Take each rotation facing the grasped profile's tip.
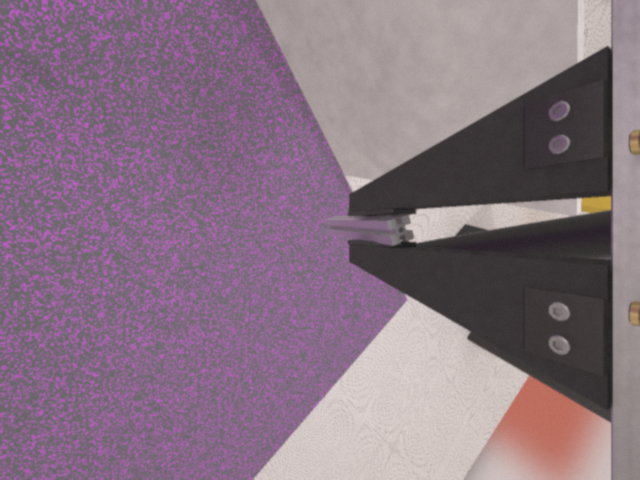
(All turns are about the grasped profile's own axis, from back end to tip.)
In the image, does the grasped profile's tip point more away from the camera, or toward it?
Away
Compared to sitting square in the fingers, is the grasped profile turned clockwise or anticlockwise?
Clockwise
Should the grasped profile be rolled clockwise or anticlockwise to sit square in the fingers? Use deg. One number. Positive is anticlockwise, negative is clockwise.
15
